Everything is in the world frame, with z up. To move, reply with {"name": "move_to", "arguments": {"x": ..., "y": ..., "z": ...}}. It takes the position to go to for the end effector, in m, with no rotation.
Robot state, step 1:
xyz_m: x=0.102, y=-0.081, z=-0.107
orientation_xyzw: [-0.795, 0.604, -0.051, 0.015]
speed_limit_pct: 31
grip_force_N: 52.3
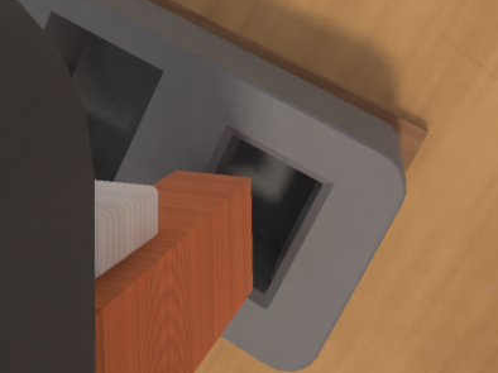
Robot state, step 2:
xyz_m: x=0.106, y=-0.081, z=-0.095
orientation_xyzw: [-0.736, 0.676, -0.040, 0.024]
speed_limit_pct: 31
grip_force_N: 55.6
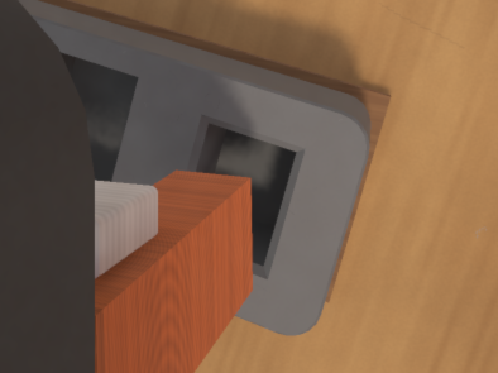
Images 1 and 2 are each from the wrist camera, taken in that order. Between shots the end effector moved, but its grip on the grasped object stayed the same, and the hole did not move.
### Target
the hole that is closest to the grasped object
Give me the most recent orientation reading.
[-0.736, 0.676, -0.040, 0.024]
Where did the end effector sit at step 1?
x=0.102, y=-0.081, z=-0.107
